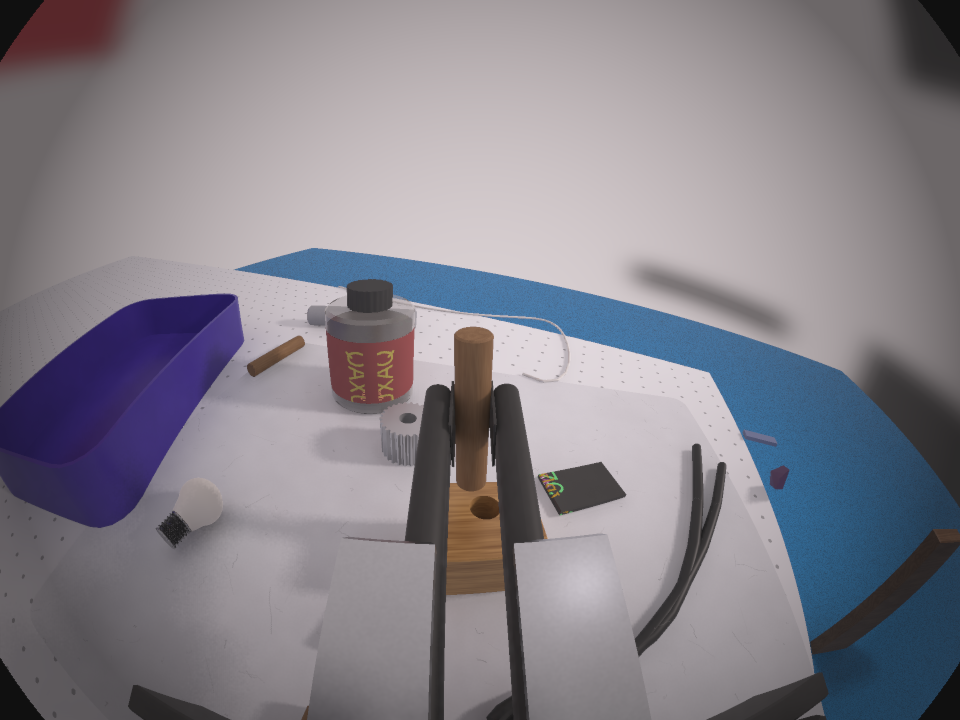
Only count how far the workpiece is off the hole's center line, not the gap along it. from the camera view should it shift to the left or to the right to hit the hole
to the right
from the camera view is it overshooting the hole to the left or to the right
to the left
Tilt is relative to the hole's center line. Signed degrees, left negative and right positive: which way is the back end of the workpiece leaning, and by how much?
-5°
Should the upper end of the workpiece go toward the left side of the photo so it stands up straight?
No
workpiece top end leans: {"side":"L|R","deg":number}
{"side":"L","deg":5}
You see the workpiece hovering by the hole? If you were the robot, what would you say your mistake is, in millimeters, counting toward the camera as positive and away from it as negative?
-4.3 mm
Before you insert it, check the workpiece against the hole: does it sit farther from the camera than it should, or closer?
Farther
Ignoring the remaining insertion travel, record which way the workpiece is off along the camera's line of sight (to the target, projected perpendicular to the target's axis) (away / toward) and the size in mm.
Away, 4.3 mm
